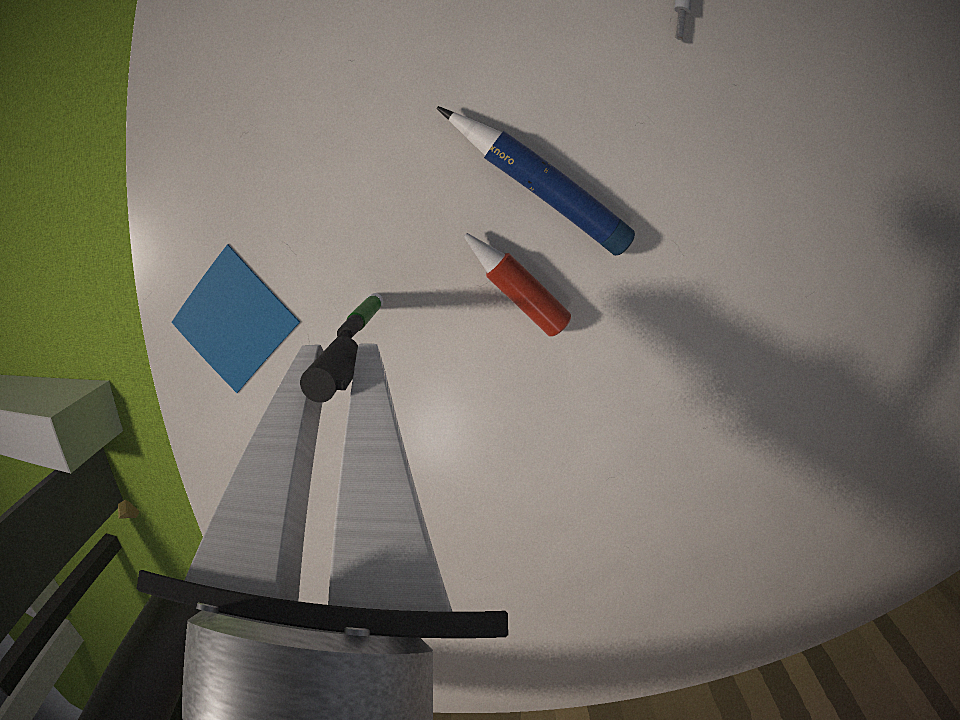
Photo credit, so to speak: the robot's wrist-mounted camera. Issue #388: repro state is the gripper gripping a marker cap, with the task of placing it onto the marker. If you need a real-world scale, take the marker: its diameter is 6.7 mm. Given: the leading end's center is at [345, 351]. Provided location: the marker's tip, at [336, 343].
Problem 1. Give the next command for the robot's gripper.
Move the marker cap 6 mm to the left. Then push it straight on.
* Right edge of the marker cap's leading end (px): [359, 351]
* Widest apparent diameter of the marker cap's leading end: 31 px
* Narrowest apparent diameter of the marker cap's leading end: 28 px
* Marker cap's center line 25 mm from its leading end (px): [321, 380]
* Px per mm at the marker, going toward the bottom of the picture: 2.8
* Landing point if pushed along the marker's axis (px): [352, 342]
